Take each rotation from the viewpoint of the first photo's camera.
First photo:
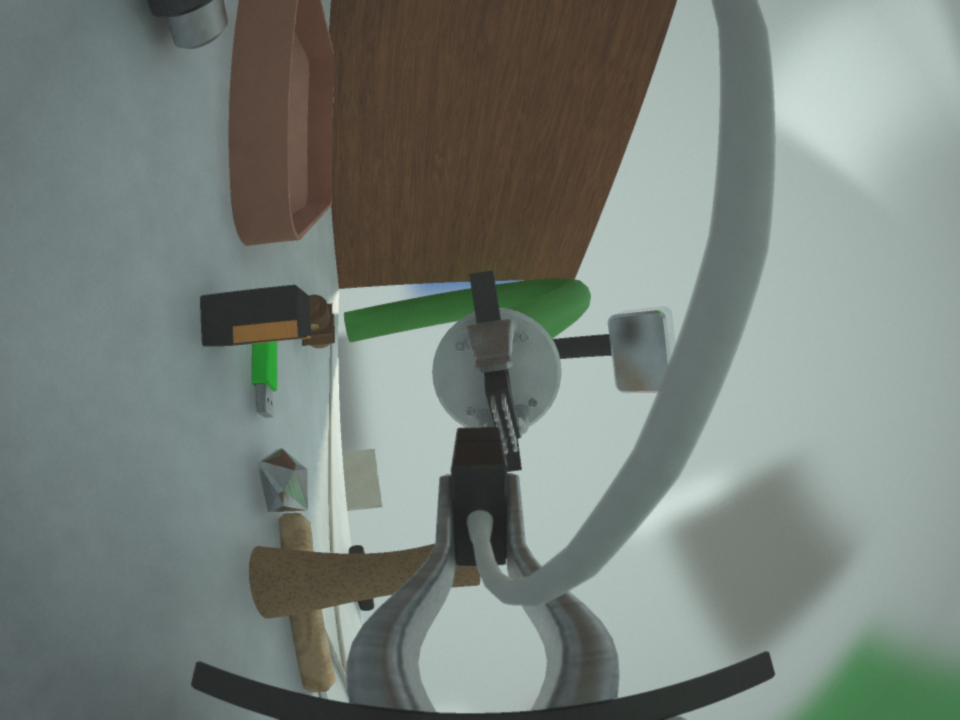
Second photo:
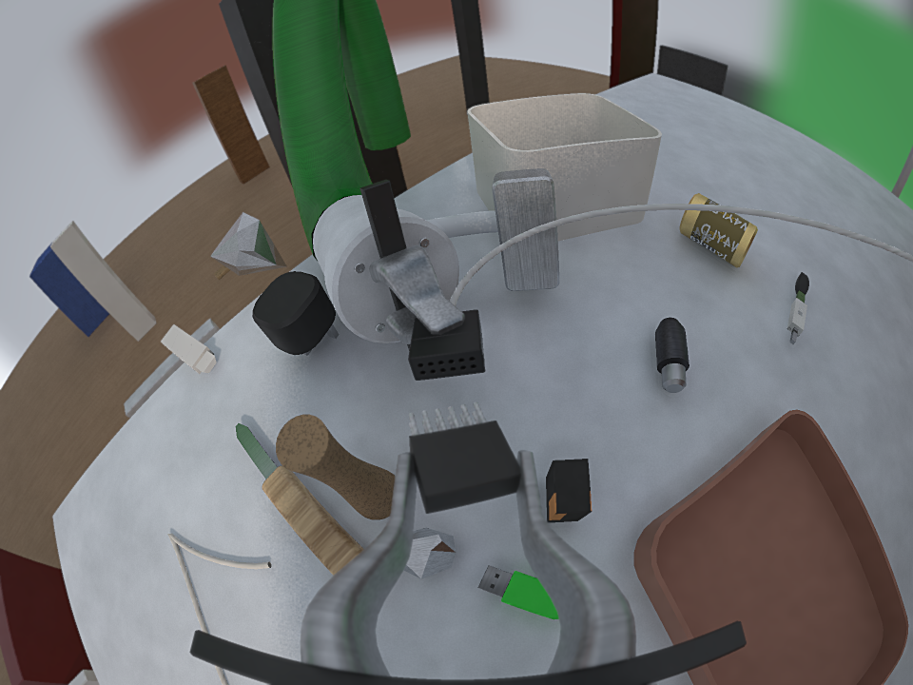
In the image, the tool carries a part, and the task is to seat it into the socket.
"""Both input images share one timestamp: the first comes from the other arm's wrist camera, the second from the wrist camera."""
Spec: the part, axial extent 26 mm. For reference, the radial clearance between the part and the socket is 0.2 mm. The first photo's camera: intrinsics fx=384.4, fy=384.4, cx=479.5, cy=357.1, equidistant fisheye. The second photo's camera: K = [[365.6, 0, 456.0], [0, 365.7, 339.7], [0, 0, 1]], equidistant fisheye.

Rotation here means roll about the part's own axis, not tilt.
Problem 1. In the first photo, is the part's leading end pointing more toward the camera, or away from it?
Toward
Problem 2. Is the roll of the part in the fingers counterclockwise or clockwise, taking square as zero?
Counterclockwise
